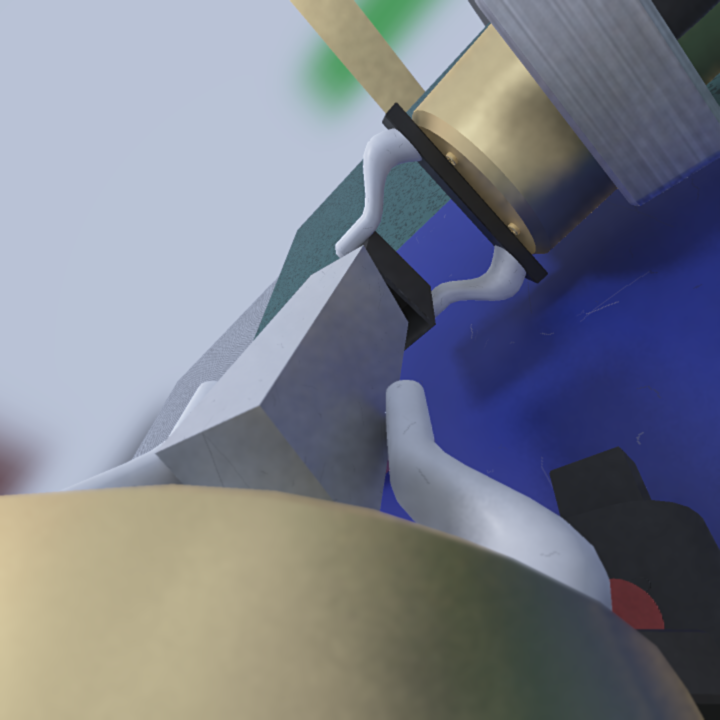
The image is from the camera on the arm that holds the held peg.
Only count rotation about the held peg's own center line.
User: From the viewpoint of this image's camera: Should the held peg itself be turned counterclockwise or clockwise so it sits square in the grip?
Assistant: clockwise
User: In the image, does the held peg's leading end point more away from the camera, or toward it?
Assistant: away
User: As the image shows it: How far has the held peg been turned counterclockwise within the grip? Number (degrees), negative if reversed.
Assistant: 30
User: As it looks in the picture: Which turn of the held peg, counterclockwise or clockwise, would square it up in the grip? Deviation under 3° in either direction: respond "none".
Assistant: clockwise
